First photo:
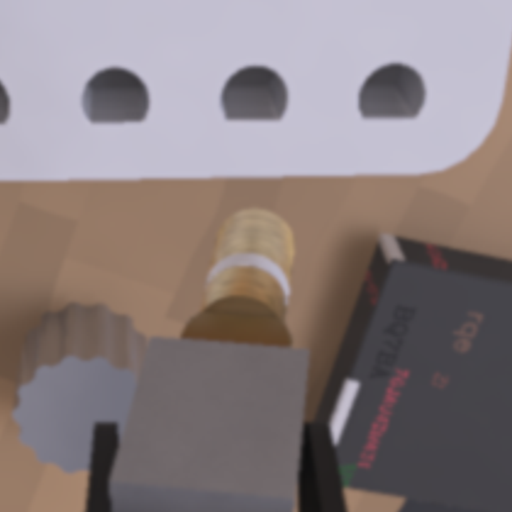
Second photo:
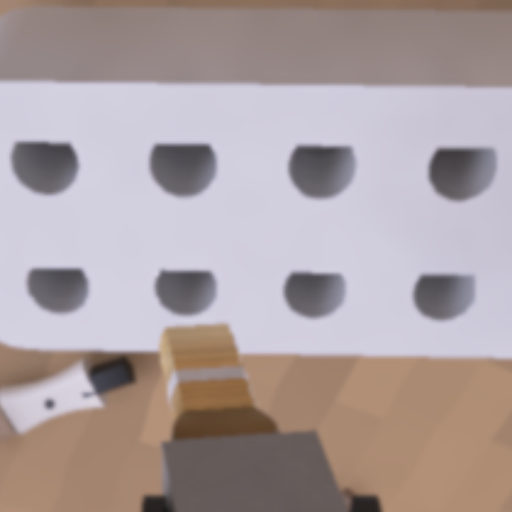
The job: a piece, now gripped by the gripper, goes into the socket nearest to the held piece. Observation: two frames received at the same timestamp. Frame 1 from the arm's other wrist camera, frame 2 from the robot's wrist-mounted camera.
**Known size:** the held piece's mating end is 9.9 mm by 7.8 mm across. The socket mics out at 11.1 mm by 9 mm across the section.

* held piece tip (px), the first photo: x=255, y=242
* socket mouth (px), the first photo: x=254, y=100
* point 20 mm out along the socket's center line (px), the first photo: x=266, y=143
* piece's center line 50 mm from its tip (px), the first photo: x=210, y=496
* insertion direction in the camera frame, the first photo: [-0.04, -0.61, 0.79]
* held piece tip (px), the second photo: x=196, y=343
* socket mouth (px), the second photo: x=183, y=165
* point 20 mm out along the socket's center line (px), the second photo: x=175, y=220
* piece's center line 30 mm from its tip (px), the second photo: x=230, y=471
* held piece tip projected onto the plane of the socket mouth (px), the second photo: x=214, y=165
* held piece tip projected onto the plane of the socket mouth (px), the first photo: x=223, y=100

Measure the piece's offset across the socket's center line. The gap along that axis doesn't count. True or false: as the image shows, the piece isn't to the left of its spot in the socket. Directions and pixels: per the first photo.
False

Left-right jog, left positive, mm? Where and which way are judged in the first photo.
-5 mm

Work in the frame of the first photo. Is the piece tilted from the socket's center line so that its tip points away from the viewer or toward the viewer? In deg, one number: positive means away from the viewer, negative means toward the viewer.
-1

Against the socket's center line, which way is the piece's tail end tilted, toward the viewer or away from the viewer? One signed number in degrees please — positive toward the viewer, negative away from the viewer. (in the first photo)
-1

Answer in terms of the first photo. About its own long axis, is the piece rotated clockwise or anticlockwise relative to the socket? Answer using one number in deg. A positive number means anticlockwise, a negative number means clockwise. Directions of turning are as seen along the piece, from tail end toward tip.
-1

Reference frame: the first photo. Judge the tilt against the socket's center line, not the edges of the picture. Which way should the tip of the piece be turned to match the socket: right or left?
Left
